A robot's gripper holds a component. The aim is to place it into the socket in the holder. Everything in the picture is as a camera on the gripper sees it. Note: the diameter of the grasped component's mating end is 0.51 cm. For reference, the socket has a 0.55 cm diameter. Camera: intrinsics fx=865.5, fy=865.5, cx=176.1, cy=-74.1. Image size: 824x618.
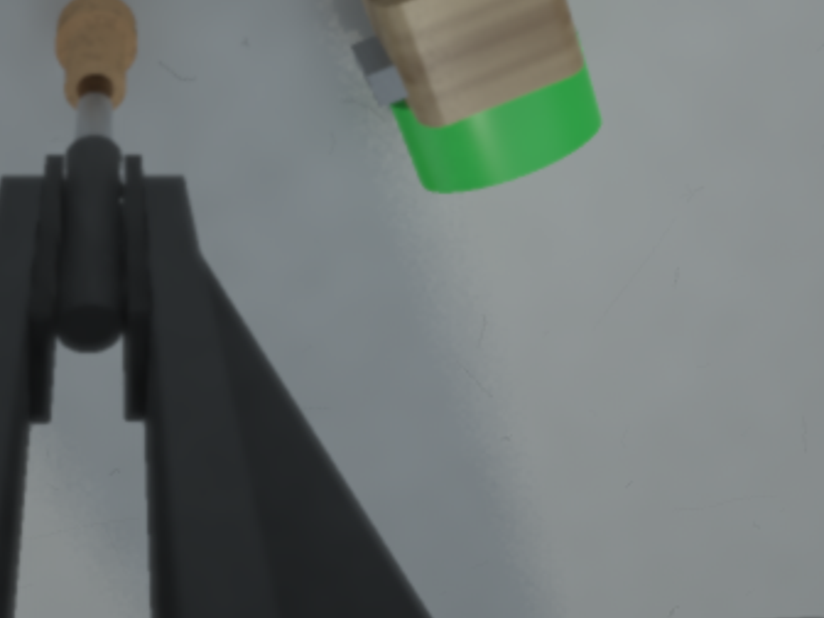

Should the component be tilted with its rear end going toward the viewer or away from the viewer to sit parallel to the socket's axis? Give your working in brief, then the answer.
If it were straight, the component would be seen about 33° from end-on
It's seen about 35° from end-on
Its rear end leans 35 - 33 = 2° away from the viewer, so its leading end points toward the viewer
Answer: toward
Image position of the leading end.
[94, 107]
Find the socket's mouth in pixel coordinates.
[95, 89]
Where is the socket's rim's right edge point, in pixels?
[114, 89]
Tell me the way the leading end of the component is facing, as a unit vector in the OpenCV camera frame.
[-0.07, -0.40, 0.91]
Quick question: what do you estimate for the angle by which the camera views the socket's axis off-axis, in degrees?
32°
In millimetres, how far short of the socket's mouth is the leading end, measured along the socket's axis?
2.3 mm
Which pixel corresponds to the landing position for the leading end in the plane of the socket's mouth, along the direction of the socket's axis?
[95, 98]
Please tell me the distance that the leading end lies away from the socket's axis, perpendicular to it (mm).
1.5 mm
